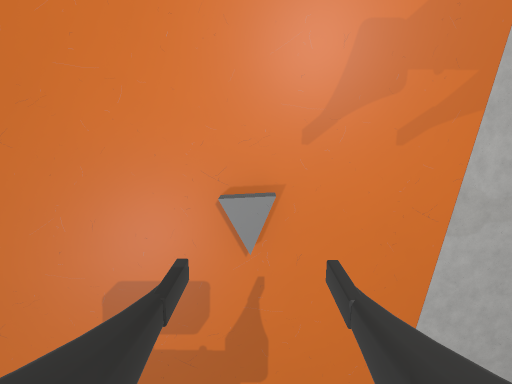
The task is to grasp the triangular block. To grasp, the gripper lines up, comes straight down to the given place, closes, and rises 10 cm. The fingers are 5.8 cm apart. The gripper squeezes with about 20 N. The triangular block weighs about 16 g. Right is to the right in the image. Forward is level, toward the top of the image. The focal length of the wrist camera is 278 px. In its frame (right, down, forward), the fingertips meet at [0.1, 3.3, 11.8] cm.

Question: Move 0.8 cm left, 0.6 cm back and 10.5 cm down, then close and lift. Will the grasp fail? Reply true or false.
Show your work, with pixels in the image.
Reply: Open fingertips: [212, 215] and [284, 216]
Their height above the table: 1.3 cm
Way in: clear.
The fingers overlap it by 0.3 cm from their tips.
Width at the pads: 3.4 cm
Once gripped, the pads press on it about 25° from head-on.
Weight: about 16 g
Center of mass: [248, 214], 0.1 cm horizontally from the middle of where it's gripped
The pads can hold that.
Answer: false

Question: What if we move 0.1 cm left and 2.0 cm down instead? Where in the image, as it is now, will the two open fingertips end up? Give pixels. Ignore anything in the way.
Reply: [196, 251] and [314, 252]
